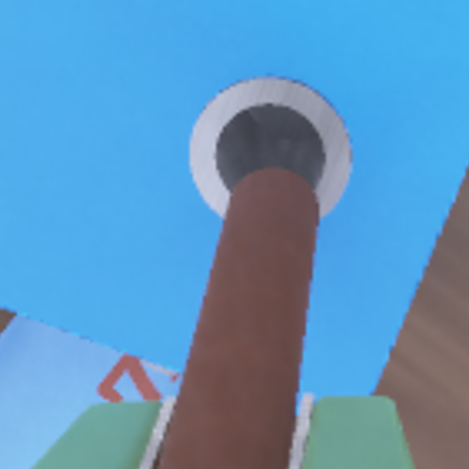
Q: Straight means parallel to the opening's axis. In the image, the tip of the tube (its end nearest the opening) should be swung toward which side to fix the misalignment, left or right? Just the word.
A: right

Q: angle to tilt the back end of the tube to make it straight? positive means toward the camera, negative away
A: +2°

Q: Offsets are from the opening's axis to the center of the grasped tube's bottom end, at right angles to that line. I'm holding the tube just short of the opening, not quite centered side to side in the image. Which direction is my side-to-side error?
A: Rightward.

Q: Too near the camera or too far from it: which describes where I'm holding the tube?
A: Too far from it.

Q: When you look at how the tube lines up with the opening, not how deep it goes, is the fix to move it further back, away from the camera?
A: No

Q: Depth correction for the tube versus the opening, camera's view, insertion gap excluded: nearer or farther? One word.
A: nearer
